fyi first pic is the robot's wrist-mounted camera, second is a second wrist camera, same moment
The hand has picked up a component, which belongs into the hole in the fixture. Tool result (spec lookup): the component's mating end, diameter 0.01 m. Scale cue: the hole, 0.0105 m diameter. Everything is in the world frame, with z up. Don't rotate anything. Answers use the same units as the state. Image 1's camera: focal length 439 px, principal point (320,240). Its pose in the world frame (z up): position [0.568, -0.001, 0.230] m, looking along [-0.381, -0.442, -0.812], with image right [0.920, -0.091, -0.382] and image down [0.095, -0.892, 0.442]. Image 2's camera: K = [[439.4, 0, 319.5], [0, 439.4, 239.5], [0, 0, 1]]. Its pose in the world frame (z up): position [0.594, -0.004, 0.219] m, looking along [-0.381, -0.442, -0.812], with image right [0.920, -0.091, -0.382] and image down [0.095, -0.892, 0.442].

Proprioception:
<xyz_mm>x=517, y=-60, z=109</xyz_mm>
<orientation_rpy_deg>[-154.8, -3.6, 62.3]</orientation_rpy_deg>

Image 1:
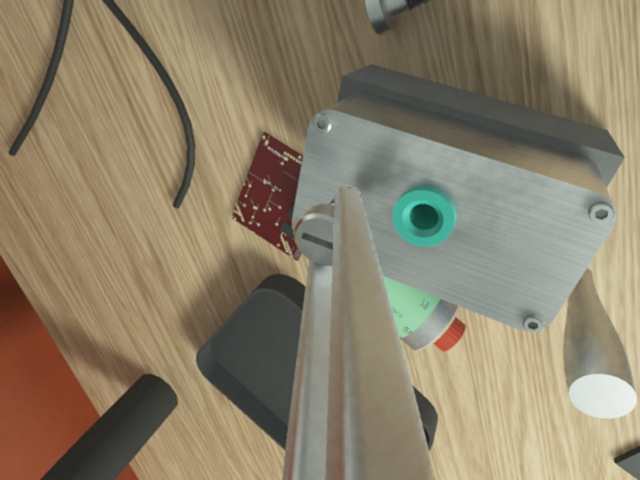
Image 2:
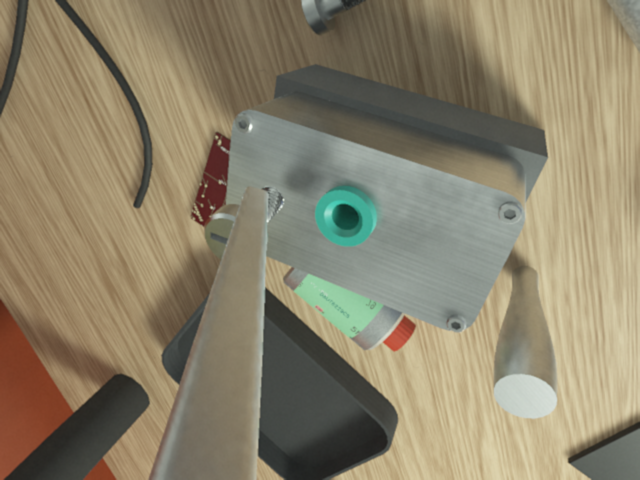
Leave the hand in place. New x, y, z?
x=517, y=-60, z=109
